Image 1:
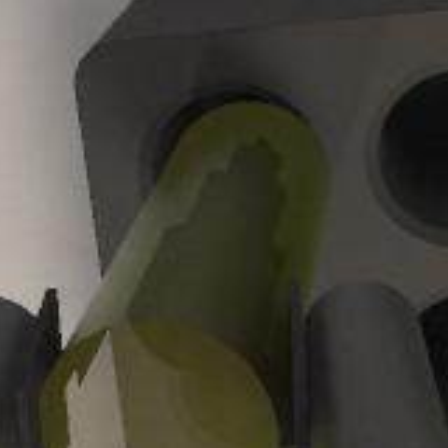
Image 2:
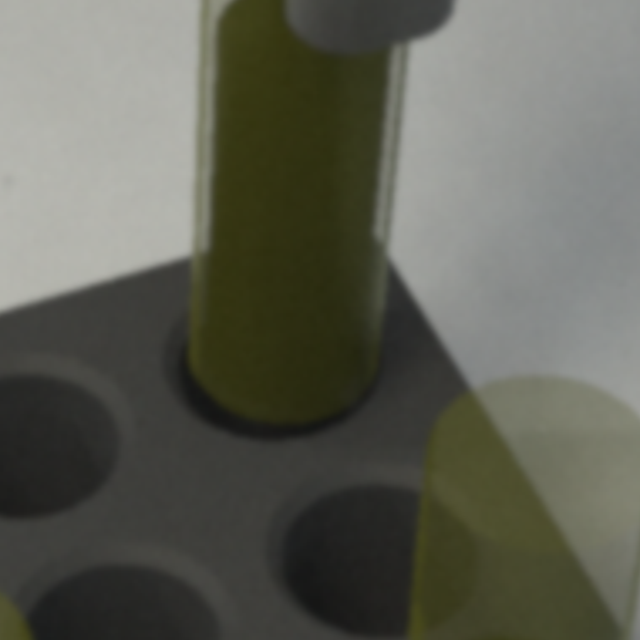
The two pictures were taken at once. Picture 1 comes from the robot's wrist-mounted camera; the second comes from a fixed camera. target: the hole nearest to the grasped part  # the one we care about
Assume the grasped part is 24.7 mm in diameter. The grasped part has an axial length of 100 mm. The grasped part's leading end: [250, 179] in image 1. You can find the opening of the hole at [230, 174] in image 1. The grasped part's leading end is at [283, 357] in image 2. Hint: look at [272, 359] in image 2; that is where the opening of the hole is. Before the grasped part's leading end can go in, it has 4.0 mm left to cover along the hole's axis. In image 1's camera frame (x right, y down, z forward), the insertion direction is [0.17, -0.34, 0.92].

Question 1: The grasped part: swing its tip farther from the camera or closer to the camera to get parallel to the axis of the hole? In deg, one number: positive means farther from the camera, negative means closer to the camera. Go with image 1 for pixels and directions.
-1

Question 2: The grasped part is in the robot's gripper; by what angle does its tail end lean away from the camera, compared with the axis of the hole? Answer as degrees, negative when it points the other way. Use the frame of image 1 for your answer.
-1

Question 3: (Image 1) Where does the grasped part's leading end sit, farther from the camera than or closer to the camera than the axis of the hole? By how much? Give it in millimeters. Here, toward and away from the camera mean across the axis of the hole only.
Closer, 2 mm

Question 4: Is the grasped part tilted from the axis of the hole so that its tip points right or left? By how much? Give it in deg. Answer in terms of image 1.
0 degrees
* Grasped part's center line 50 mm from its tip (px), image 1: [212, 281]
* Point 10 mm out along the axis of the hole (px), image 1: [223, 193]
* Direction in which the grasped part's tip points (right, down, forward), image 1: [0.16, -0.33, 0.93]
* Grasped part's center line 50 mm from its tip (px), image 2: [301, 72]
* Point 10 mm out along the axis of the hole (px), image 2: [273, 307]
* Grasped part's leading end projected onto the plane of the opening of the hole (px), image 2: [282, 378]
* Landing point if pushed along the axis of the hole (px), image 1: [253, 172]

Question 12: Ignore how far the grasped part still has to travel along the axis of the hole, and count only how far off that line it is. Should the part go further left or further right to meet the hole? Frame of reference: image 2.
left

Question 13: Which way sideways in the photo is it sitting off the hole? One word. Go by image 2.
right

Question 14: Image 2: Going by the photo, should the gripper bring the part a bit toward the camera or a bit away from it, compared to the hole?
A bit away from the camera, 3 mm.
